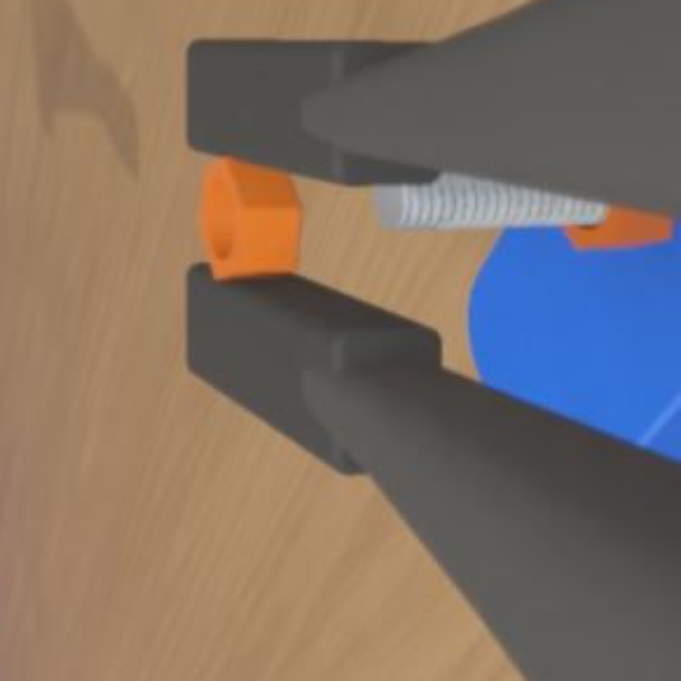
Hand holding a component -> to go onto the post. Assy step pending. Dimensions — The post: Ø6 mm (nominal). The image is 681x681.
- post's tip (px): (388, 196)
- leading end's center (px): (278, 218)
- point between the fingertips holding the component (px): (228, 205)
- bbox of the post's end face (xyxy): [372, 163, 404, 230]
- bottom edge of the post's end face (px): (391, 230)
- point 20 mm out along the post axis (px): (160, 204)
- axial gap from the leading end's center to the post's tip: 10 mm
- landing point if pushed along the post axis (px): (388, 214)
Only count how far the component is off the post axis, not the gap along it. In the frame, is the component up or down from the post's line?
It's down from the line in the frame.
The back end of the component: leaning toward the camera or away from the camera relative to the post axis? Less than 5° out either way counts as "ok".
ok
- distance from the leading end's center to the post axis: 2 mm
